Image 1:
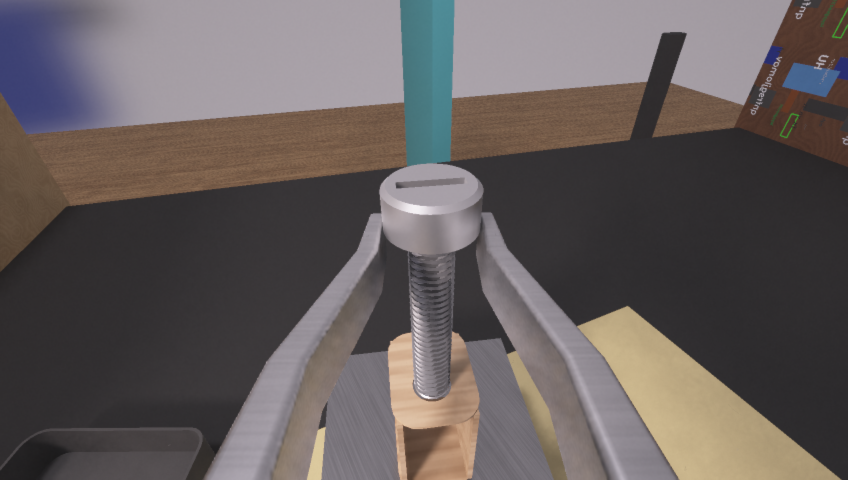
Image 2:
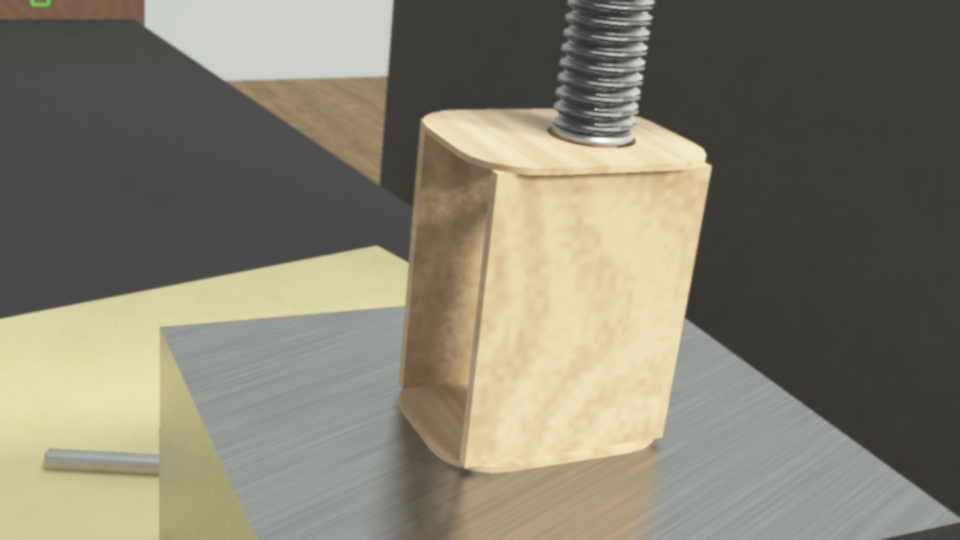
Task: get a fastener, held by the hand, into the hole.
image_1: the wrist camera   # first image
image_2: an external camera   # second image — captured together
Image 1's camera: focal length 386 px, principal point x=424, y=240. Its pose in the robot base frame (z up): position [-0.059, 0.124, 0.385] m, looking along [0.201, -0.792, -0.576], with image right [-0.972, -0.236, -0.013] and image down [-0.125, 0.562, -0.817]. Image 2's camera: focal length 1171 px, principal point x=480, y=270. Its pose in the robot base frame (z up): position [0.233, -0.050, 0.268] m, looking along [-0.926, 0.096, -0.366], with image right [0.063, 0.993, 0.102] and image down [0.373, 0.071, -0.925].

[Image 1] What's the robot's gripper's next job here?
It's lined up and straight, so push it straight in.
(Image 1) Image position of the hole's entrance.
x=431, y=383
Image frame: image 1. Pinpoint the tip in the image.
x=431, y=383
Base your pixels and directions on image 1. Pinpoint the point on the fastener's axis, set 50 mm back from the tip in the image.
x=431, y=319
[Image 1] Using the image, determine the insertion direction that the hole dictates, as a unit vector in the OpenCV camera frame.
[0.01, 0.82, 0.58]
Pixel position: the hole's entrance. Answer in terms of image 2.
x=591, y=135
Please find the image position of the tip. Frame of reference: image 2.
x=592, y=135
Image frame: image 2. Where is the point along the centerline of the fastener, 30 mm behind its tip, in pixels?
x=610, y=5
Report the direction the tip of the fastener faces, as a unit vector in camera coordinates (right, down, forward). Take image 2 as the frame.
[-0.10, 0.93, 0.37]
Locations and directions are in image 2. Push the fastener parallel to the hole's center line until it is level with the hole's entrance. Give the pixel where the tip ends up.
x=591, y=135
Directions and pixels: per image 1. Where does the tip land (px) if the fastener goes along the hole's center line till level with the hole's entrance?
x=431, y=384
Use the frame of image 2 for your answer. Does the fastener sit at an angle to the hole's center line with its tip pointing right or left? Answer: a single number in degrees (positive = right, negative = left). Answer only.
0
